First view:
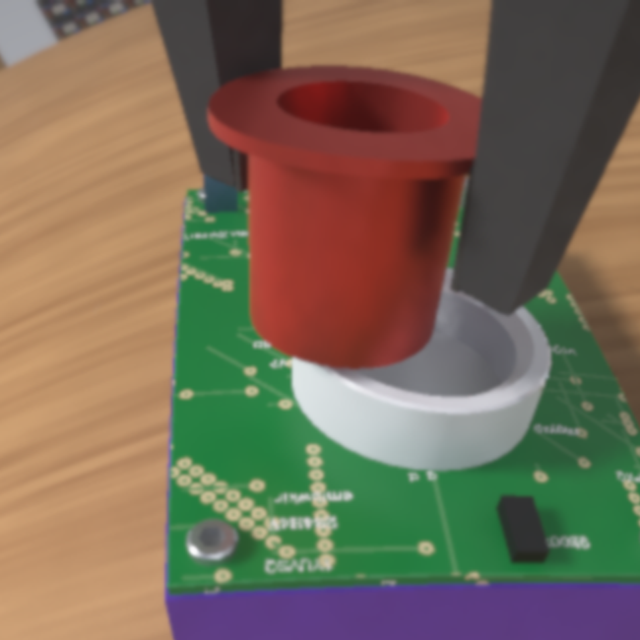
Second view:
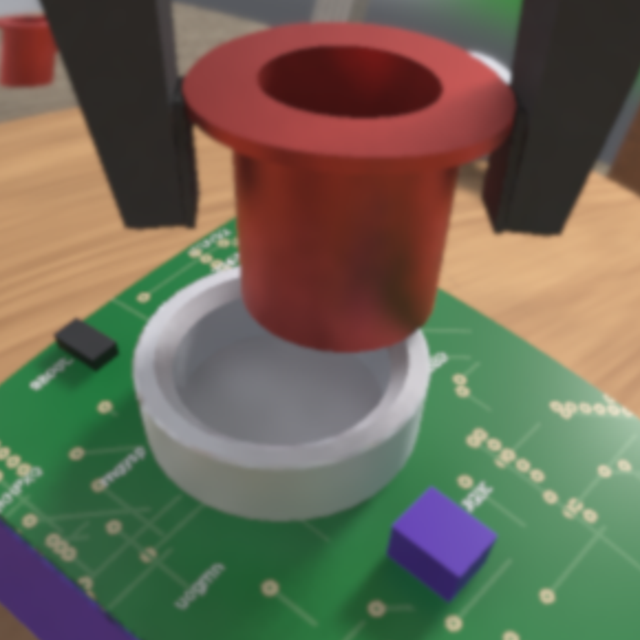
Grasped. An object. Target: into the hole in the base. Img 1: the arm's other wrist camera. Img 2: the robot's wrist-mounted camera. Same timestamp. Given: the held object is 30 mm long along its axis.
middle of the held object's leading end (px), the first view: (342, 313)
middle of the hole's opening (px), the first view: (425, 325)
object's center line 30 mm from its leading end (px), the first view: (363, 106)
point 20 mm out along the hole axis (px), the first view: (450, 201)
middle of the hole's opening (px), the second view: (281, 350)
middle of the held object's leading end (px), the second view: (338, 286)
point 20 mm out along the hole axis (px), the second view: (279, 221)
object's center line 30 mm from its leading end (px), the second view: (350, 80)
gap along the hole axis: 2 mm
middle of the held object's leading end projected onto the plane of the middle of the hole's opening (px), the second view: (337, 300)
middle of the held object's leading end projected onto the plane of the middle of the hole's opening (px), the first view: (341, 327)
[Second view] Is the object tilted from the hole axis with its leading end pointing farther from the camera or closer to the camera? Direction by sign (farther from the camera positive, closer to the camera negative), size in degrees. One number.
0
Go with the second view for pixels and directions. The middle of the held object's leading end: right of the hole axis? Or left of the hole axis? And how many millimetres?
right, 7 mm
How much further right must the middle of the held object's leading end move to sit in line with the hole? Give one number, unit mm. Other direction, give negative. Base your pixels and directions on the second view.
-7
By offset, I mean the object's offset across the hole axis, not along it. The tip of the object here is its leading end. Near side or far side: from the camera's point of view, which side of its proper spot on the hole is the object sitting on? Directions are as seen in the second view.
Far side
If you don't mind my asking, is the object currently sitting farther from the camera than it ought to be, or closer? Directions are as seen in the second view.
farther
